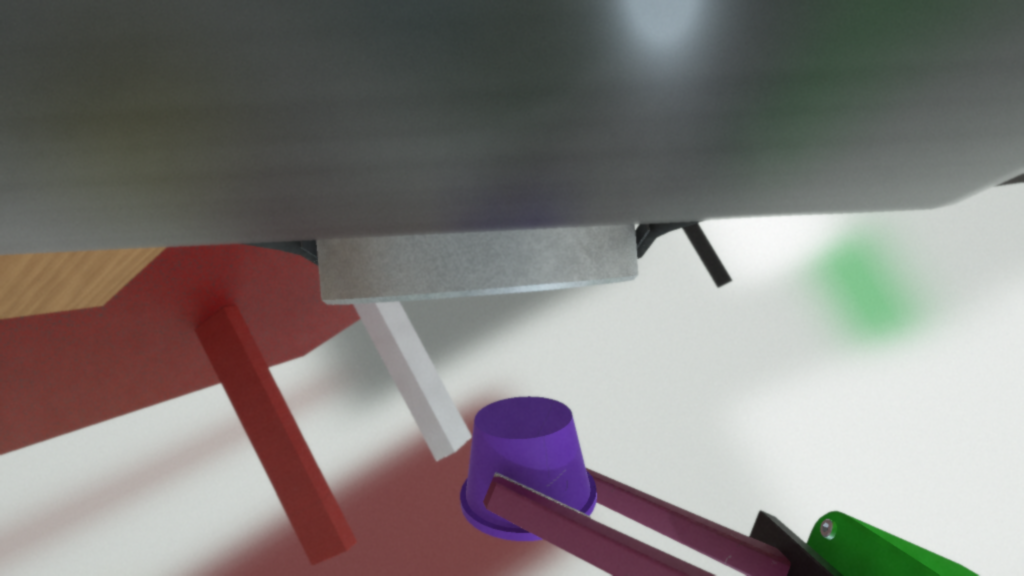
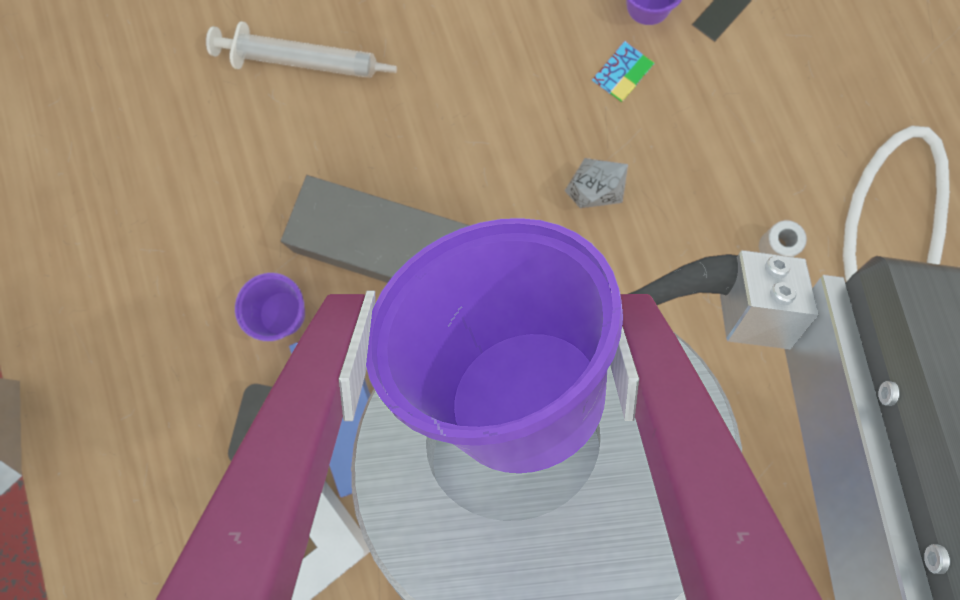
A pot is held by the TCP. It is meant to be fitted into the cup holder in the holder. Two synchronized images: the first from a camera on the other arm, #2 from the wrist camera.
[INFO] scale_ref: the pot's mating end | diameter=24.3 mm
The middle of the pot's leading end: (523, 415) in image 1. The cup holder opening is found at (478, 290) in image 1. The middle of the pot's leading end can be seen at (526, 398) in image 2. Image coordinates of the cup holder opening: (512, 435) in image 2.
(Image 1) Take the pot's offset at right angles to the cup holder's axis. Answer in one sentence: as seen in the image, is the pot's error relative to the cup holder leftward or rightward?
Its error is rightward.

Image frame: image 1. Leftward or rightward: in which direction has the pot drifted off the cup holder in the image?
Rightward

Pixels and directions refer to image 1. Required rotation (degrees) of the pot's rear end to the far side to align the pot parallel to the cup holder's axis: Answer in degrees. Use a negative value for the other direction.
-9

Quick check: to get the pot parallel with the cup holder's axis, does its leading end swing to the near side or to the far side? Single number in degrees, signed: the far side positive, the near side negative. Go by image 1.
9

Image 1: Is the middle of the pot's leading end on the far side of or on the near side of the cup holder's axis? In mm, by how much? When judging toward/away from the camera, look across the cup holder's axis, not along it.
6 mm to the near side

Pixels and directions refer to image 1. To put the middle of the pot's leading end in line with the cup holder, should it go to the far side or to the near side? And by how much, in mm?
6 mm to the far side
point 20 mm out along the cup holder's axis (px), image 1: (485, 367)
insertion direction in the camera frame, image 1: [-0.08, -1.00, -0.02]
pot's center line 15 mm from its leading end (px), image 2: (500, 345)
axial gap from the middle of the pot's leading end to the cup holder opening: 32 mm
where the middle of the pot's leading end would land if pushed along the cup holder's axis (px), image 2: (539, 480)
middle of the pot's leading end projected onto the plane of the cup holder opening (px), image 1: (513, 288)

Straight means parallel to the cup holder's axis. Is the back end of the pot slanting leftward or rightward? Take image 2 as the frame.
It slants leftward.

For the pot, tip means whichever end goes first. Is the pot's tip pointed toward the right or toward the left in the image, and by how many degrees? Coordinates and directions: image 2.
Toward the right, 9°

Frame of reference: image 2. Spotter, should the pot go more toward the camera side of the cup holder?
No

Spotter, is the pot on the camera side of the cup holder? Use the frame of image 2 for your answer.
Yes
